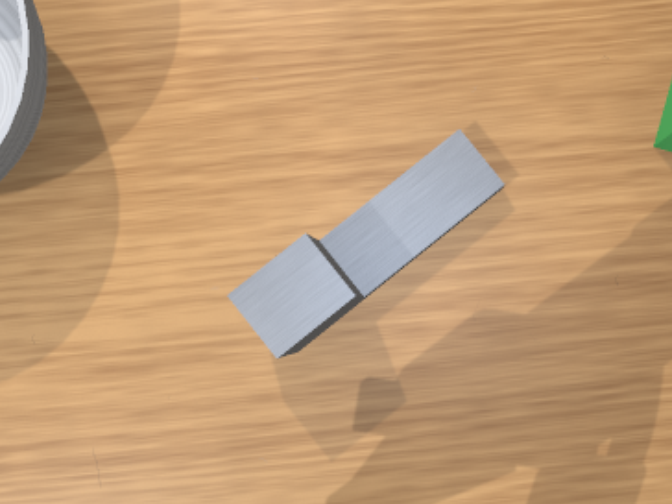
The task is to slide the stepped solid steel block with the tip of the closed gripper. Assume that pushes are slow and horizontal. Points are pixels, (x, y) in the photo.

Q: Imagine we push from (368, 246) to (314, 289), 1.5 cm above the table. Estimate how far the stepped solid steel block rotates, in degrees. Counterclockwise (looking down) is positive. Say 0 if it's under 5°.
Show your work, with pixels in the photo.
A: In the photo, it goes mostly left.
The center of mass is at (340, 267).
The push's line passes through the center of mass.
Pushing left, through the center of mass, slides it with almost no turn.
Answer: 0
